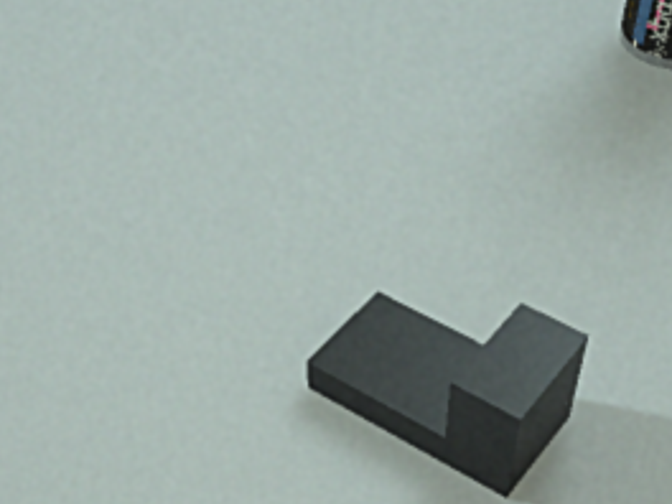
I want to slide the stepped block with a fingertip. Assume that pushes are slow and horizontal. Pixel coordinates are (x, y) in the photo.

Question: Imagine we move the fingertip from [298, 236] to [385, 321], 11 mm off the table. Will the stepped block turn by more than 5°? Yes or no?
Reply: No
